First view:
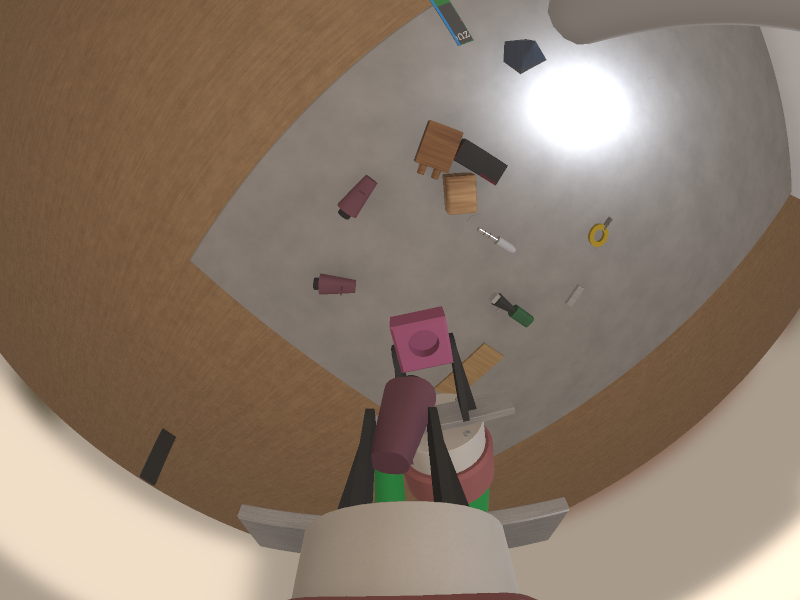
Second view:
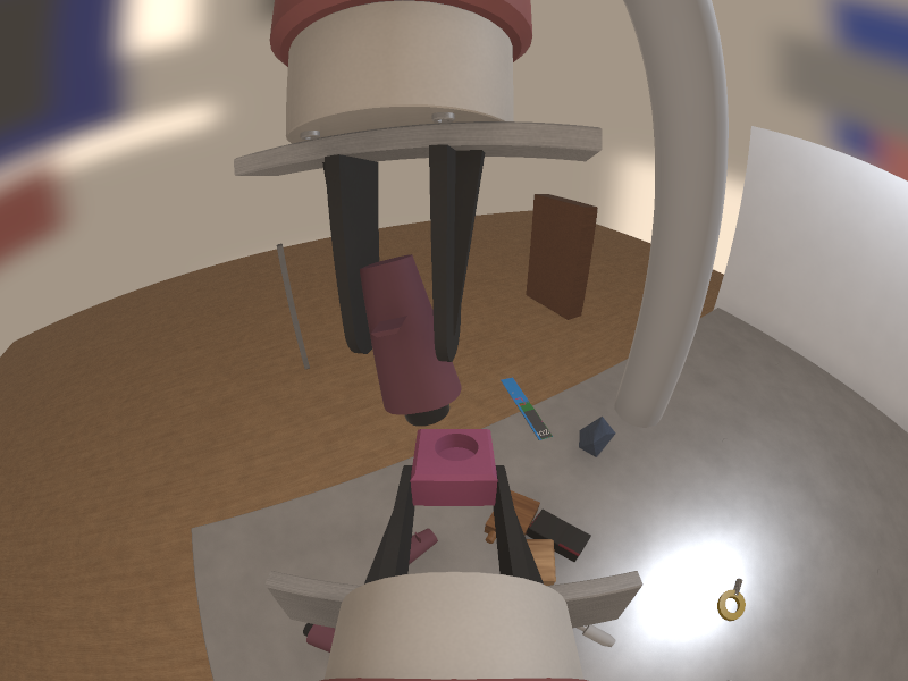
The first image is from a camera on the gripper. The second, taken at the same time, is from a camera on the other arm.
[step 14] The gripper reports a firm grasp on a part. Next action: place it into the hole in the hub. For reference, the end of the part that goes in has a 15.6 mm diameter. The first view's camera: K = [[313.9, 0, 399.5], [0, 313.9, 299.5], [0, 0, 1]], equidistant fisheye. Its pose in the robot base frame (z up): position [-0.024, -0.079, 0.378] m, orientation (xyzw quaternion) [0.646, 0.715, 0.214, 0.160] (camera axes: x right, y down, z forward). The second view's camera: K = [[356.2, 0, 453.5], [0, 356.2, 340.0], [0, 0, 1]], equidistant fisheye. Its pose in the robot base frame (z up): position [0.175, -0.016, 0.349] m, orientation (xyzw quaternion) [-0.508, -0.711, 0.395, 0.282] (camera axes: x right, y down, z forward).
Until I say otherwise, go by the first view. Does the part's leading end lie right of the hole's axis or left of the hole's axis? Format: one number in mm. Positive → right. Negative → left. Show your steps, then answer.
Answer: Leading end at [412, 386], hole at [423, 343]
Gap along the axis ≈ 23.3 mm
Pushed straight in, it lands at [410, 362]
Its miss has a component of 15.2 px left
Scale that way ≈ 1.73 px/mm
Offset = 15.2 / 1.73 = 8.8 mm
=> -8.8
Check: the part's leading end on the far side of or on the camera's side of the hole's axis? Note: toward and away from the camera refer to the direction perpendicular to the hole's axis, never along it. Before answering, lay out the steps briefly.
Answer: The first view: leading end at [412, 386], hole at [423, 343]
The second view: leading end at [428, 413], hole at [456, 446]
Let g be the gap along the axis, d the offset away from the first view's camera, and s the offset to the right in the first view
s ≈ -8.8 mm
In the first view it looks 21.3 mm out along the axis: 0.5 g + 0.87 d + 0.04 s = 21.3
In the second view it looks 11.1 mm out along the axis: 0.77 g - 0.63 d - 0.06 s = 11.1
Solving: g = 23.2 mm, d = 11.6 mm
=> far side
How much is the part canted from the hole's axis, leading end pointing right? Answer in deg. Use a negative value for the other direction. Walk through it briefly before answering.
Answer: Leading end at [412, 386]
50 mm back along its center line: [390, 458]
If it were straight, that would be at [418, 460]
The difference has a component of 27.4 px left
At about 2.51 px/mm, that's 27.4 / 2.51 = 10.9 mm
Its rear end leans asin(10.9 / 50) = 13° that way, so its leading end points right
=> 13
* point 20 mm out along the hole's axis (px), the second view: [456, 405]
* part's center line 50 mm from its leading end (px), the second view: [388, 270]
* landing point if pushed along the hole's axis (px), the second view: [430, 464]
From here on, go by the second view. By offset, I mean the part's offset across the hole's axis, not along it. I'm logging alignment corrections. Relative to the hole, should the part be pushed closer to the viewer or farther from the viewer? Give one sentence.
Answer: It should be pushed farther from the viewer.
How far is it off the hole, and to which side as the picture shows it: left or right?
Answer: 10.2 mm to the left
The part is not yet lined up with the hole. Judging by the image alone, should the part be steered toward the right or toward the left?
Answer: Toward the right
